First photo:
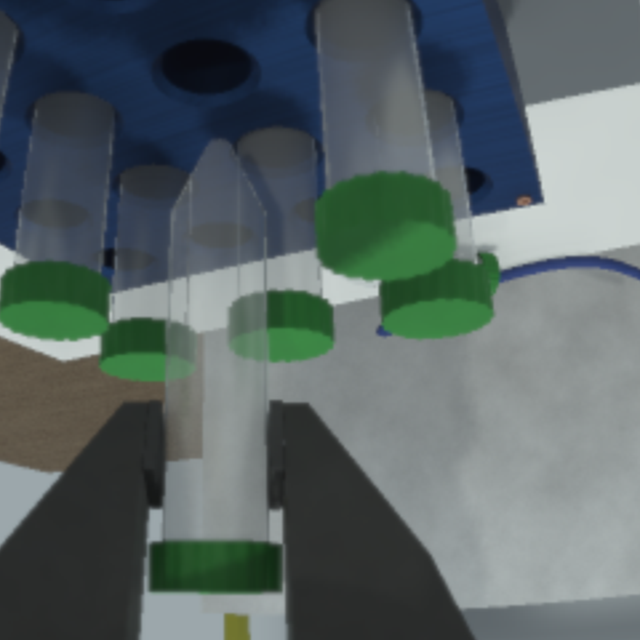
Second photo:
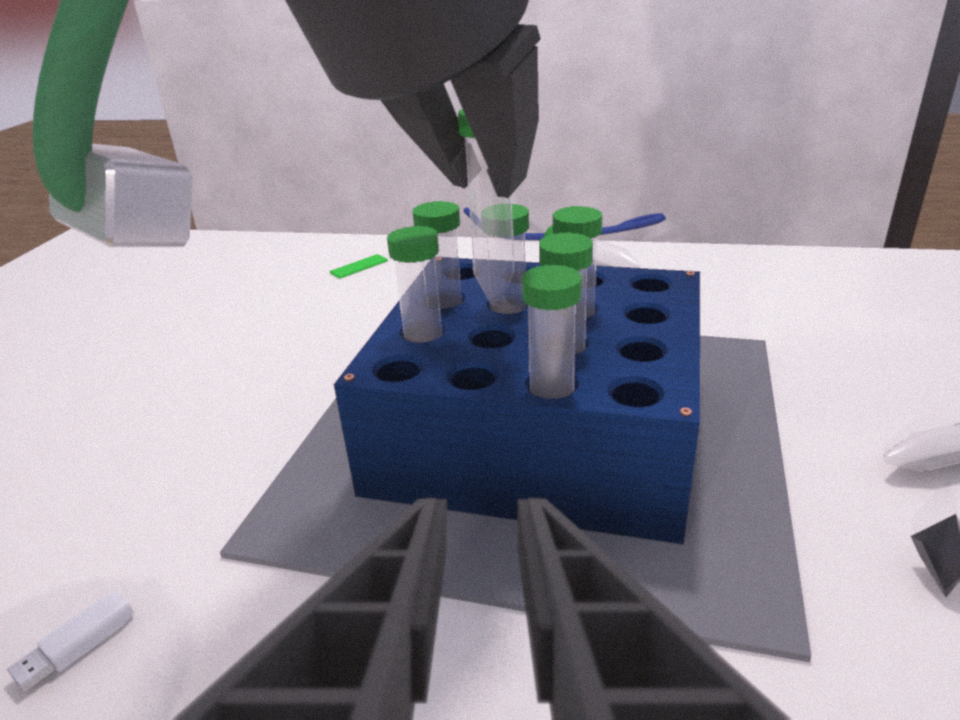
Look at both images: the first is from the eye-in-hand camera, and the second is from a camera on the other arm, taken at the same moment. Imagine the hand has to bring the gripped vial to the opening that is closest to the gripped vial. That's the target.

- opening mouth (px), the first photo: (206, 74)
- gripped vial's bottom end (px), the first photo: (219, 145)
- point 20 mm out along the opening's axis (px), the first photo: (204, 151)
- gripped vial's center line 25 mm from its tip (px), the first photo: (218, 251)
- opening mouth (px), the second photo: (492, 336)
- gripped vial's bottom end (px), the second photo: (495, 303)
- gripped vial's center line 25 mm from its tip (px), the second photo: (493, 255)
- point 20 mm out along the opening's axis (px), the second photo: (490, 299)
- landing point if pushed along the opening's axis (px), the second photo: (496, 329)
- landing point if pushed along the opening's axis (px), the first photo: (220, 93)
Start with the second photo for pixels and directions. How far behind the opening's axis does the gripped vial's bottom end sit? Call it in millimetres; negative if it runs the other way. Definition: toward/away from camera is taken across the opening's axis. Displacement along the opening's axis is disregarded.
7.0
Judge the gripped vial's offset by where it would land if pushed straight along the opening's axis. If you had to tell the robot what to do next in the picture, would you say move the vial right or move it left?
I'd say move it left.
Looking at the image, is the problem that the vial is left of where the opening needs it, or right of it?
It's right of it.
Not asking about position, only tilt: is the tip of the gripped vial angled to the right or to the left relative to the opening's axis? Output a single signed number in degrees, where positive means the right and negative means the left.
0
